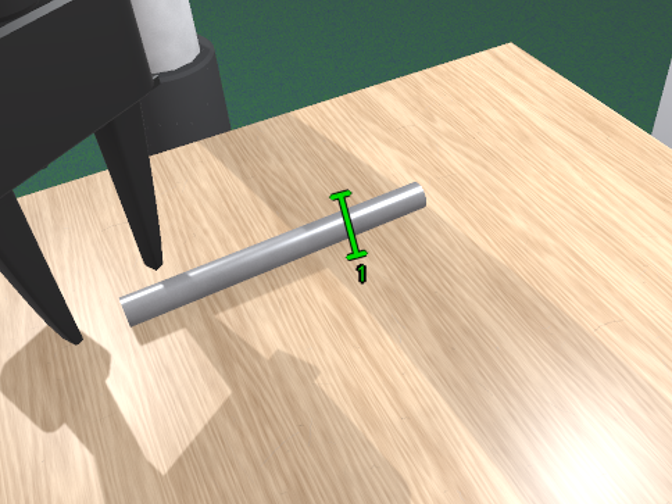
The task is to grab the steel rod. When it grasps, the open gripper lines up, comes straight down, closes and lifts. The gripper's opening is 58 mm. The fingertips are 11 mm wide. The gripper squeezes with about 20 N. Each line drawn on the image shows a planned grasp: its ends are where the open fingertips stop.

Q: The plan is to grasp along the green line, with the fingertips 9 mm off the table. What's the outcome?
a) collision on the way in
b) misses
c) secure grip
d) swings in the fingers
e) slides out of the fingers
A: d
